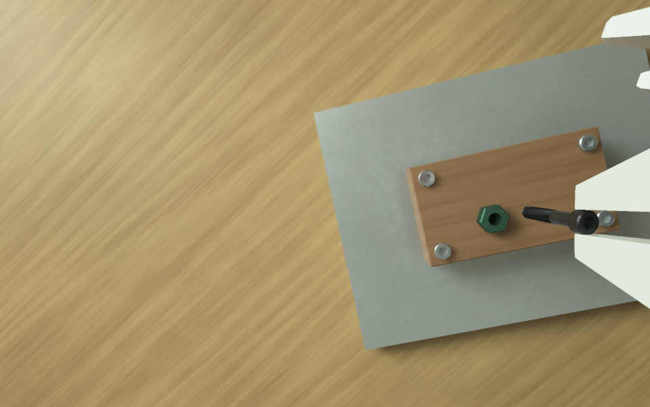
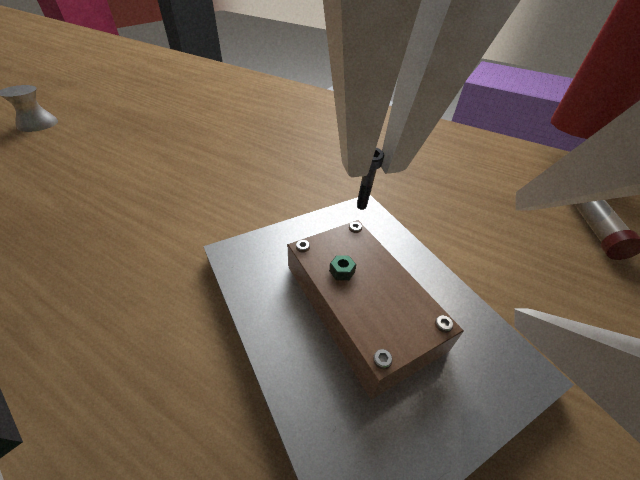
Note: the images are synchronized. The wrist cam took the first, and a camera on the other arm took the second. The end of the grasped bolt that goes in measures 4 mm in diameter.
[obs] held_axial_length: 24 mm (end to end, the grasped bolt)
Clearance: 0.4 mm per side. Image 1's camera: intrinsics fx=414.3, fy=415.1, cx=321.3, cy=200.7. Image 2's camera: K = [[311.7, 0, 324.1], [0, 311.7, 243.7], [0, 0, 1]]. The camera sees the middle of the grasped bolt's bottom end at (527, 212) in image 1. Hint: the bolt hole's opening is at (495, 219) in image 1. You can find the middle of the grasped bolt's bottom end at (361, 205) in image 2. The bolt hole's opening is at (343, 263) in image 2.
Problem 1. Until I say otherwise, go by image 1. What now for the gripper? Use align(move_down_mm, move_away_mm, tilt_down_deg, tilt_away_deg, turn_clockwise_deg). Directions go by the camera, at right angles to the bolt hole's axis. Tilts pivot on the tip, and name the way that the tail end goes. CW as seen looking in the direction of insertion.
align(4.0, 0.4, -2, -13, 0)
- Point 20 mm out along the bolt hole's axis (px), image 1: (514, 223)
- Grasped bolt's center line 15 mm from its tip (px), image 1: (562, 218)
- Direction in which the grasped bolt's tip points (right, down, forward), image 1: [-0.13, -0.08, 0.99]
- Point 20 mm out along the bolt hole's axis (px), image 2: (348, 228)
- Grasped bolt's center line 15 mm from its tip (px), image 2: (368, 176)
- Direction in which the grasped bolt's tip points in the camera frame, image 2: [-0.05, 0.52, 0.85]
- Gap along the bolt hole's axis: 29.9 mm
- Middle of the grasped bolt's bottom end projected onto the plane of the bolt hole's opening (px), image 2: (352, 261)
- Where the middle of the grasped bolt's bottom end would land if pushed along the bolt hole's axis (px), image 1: (495, 208)
